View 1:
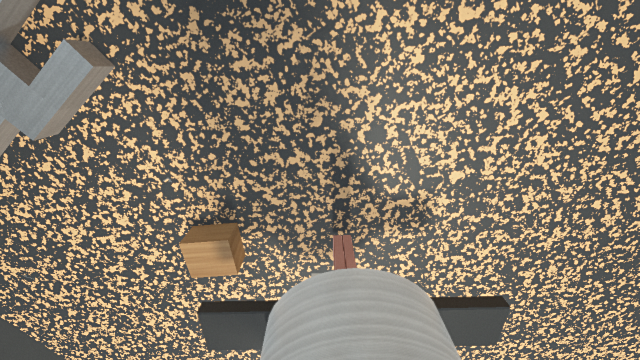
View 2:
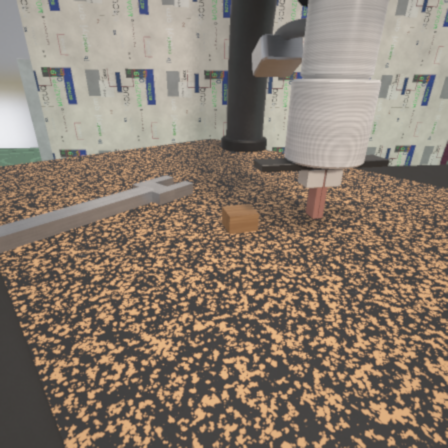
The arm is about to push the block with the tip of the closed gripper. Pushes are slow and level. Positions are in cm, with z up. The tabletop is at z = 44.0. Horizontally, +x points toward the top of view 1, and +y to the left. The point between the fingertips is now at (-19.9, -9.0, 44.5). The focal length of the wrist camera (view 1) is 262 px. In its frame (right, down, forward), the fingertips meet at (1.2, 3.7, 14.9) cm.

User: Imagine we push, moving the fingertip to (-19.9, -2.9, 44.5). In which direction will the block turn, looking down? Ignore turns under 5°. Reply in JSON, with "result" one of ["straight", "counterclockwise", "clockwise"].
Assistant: {"result": "straight"}

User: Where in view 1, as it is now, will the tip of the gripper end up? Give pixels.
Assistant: (233, 246)

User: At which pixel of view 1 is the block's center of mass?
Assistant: (214, 249)

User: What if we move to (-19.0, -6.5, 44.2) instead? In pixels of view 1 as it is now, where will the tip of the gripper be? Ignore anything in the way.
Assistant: (297, 229)
